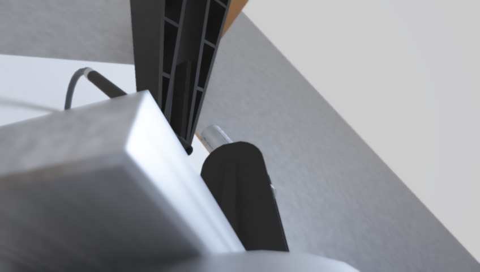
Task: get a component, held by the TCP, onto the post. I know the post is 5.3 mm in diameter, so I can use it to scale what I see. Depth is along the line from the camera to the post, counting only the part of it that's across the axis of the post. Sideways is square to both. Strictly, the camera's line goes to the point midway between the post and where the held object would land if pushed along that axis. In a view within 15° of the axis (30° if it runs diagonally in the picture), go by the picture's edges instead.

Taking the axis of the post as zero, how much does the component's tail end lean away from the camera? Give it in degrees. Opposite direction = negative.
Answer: -3
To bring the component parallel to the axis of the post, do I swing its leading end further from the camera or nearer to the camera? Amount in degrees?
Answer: Nearer, 3°
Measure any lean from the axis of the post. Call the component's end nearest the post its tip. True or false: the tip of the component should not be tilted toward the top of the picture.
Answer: True
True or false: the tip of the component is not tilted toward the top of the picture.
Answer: False
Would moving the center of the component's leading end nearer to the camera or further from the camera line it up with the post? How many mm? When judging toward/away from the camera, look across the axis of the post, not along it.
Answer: Nearer, 3 mm
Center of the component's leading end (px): [210, 134]
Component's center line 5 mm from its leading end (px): [216, 141]
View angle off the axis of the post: 43°
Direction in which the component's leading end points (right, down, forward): [-0.50, -0.52, 0.69]
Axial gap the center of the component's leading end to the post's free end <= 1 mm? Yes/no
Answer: Yes
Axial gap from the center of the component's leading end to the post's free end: 1 mm
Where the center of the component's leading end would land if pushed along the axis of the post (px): [209, 133]
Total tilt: 12°
